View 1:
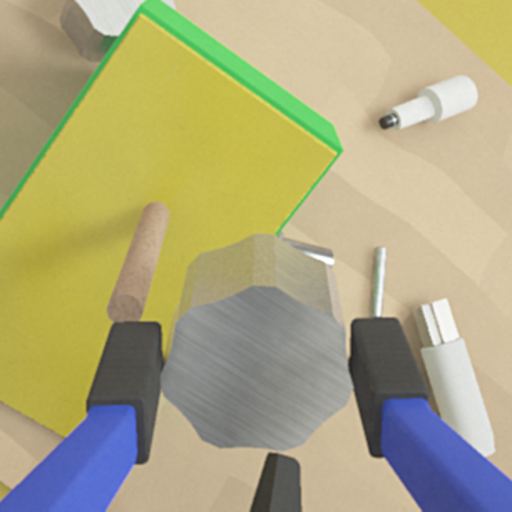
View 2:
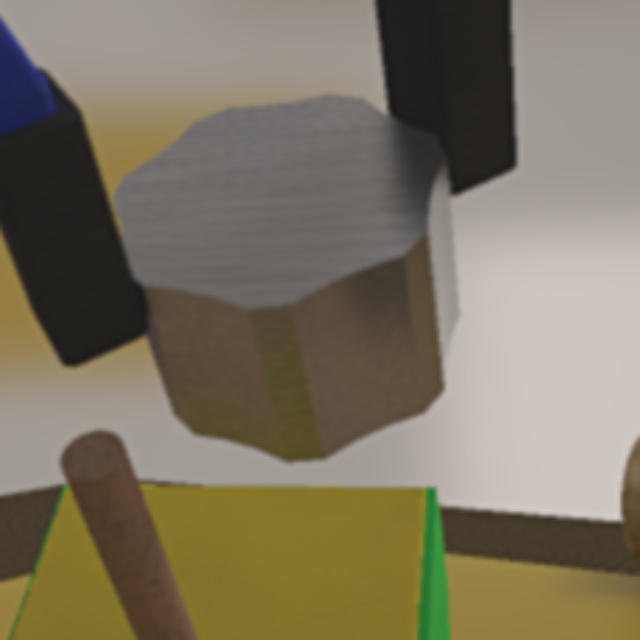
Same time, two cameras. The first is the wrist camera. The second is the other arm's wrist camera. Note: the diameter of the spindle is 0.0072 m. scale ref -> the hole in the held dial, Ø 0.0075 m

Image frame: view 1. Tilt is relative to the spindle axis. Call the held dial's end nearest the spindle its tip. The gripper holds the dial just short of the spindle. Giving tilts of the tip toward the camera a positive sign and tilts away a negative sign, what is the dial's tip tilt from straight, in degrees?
+2°
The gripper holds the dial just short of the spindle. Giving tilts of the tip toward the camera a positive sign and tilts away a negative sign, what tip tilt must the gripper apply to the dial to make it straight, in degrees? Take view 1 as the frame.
-2°
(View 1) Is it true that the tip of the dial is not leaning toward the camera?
No
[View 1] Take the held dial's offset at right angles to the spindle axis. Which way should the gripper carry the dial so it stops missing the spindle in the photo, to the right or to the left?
It should carry it to the left.
